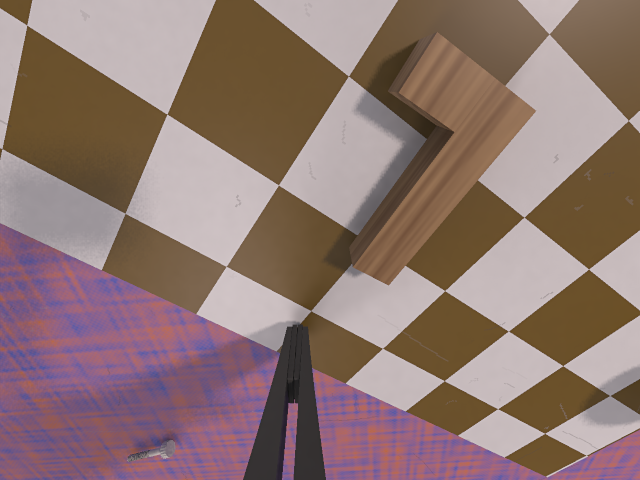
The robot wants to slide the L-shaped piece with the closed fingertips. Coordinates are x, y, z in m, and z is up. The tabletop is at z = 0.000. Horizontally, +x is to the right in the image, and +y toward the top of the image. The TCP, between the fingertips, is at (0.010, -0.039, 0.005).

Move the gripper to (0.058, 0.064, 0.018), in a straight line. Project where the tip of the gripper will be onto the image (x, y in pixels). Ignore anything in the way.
(444, 115)

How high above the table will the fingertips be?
0.018 m

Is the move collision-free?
No.

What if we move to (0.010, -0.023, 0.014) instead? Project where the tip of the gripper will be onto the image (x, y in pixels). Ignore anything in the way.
(295, 324)
